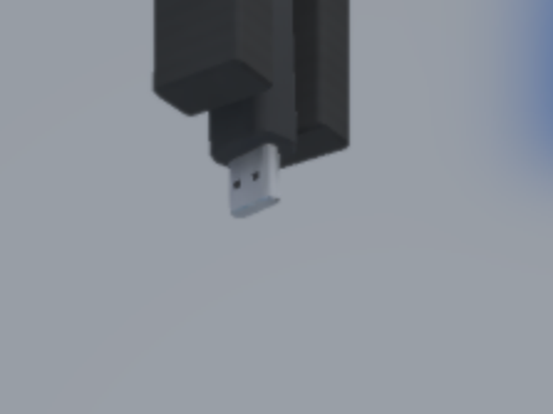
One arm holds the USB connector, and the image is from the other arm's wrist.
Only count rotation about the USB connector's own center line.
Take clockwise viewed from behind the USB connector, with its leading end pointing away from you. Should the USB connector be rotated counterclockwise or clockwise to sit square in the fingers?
Counterclockwise
